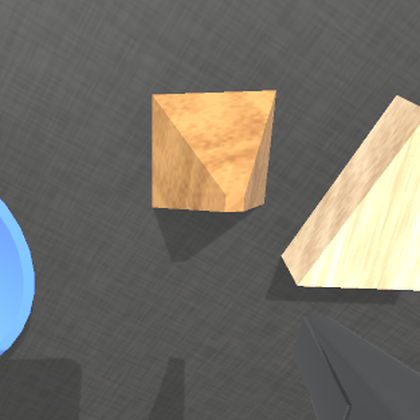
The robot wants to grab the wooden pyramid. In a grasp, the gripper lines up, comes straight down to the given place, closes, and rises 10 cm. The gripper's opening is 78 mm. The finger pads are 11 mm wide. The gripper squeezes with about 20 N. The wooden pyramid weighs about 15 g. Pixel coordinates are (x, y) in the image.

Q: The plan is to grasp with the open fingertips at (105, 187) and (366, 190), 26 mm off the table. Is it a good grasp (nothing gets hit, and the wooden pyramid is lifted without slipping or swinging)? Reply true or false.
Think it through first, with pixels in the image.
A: Way in: clear.
The fingers overlap it by 16 mm from their tips.
Width at the pads: 18 mm
Once gripped, the pads press on it about 20° from head-on.
Weight: about 15 g
Center of mass: (216, 164), 3 mm horizontally from the middle of where it's gripped
The pads can hold that.
Answer: true
